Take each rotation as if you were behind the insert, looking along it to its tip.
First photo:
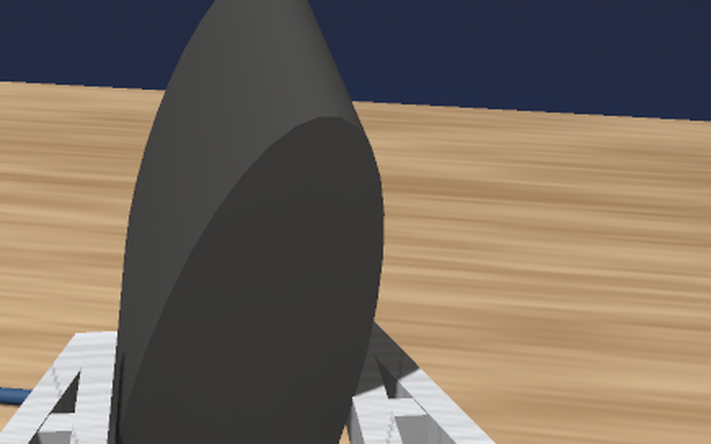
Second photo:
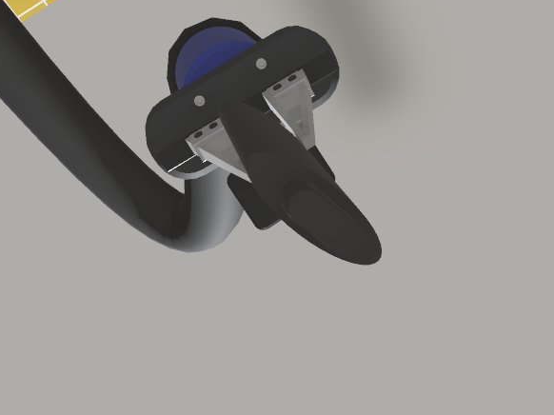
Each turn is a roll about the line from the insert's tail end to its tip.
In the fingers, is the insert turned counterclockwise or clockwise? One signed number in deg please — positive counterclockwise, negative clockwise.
-19
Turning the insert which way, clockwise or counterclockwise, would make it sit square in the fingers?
counterclockwise
